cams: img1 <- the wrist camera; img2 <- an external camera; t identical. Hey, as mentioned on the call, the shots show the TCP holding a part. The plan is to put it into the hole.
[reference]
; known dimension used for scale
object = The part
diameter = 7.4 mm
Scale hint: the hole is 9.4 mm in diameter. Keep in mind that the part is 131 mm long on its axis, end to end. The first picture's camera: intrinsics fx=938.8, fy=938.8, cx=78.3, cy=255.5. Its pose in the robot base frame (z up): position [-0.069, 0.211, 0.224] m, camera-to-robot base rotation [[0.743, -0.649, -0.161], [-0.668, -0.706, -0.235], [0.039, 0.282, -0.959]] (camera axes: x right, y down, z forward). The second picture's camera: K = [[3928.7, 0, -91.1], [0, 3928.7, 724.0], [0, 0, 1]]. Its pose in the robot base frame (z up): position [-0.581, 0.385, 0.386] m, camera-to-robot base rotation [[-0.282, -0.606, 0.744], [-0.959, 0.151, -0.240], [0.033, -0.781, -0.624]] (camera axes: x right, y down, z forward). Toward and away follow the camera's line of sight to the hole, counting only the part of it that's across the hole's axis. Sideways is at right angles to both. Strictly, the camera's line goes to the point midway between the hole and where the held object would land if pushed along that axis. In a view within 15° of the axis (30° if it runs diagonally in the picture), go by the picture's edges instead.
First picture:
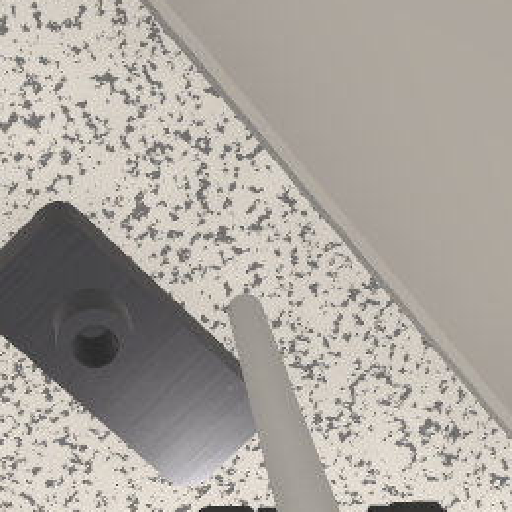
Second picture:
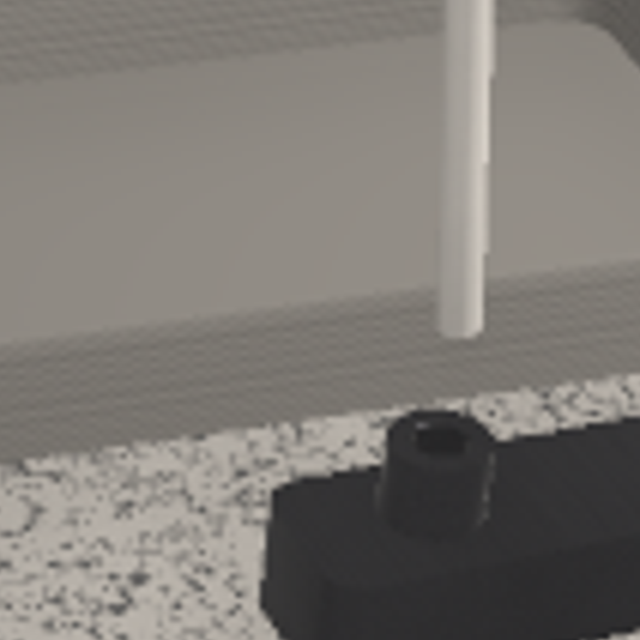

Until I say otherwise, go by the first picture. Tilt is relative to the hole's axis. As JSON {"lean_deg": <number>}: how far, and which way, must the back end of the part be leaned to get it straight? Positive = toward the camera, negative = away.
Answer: {"lean_deg": -6}

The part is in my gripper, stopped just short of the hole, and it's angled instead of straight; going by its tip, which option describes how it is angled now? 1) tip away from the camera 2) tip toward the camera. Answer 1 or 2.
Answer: 1

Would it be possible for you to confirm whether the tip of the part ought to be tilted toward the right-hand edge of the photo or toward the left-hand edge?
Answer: It ought to be tilted toward the left-hand edge.
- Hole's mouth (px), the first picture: [95, 346]
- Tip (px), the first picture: [245, 310]
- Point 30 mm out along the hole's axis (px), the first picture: [104, 407]
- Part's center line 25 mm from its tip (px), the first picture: [256, 347]
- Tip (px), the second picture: [459, 325]
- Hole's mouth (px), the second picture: [440, 439]
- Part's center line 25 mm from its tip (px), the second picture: [463, 202]
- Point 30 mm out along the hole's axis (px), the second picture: [463, 278]
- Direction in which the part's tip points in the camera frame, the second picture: [0.07, 0.72, 0.69]
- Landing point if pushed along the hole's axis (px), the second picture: [459, 328]
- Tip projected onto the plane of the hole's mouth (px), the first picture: [244, 309]

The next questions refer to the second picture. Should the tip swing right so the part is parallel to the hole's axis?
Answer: No
